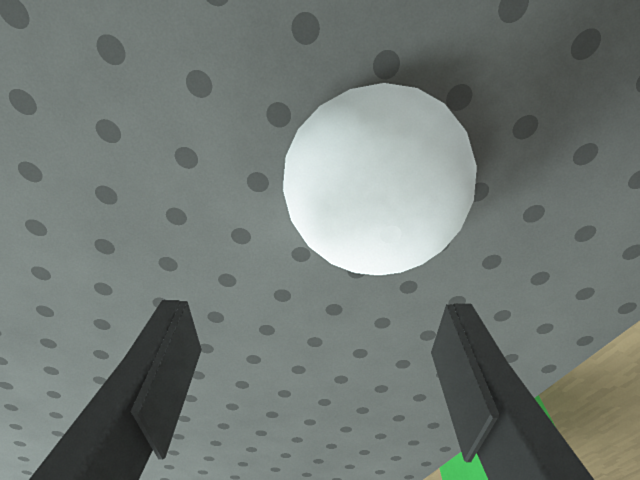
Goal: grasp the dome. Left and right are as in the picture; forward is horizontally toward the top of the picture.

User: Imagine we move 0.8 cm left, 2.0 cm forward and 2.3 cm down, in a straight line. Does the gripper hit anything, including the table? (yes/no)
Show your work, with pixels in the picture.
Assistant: Path of the gripper's tip: [316, 327] to [293, 228]
Height above the table: 4.9 cm to 2.6 cm
After 2.2 cm, a finger hits the dome at [422, 230].
Answer: yes

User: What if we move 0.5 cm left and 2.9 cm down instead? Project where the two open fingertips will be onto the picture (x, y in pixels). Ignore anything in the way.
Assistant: [205, 264] and [402, 266]

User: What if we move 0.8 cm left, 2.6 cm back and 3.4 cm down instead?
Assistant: [214, 305] and [385, 307]

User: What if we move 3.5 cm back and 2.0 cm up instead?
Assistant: [199, 453] and [433, 455]

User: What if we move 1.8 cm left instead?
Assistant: [133, 325] and [375, 328]

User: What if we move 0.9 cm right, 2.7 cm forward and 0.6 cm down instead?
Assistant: [213, 239] and [483, 243]

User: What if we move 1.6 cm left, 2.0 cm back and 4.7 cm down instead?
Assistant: [199, 272] and [362, 274]
